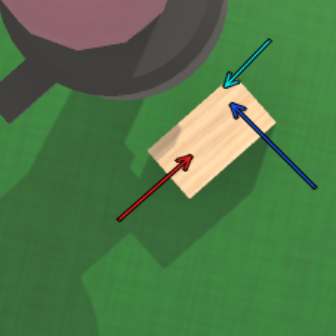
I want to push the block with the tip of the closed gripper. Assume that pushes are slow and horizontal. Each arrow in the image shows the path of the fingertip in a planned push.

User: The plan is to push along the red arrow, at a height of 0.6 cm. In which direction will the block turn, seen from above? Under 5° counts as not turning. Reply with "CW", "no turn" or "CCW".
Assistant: no turn
